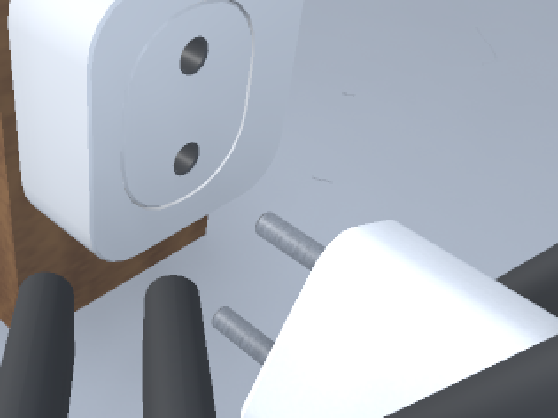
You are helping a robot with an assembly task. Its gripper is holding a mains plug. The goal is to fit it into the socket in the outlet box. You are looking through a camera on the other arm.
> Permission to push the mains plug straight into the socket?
Not yet. Swing the mains plug's tail end 2° toward the viewer, pivoting on its tip. Twist it 23° anticlockwise, as seen from its tail end. Move the mains plug 17.8 mm toward the top of the picture and 16.3 mm toward the viewer. Then push it straight in.
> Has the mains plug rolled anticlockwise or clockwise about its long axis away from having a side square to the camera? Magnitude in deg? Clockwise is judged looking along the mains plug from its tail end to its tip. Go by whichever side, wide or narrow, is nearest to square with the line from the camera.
anticlockwise, 26°
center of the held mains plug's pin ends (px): [239, 269]
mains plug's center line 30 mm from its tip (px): [390, 379]
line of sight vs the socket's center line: 54°
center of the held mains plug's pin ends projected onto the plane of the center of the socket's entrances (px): [179, 227]
